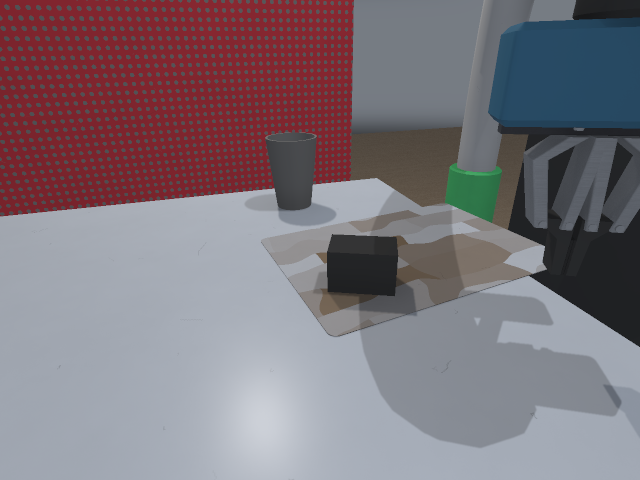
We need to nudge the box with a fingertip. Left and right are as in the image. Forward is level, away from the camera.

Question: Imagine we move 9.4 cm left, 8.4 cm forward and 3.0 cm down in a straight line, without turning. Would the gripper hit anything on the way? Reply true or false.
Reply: true
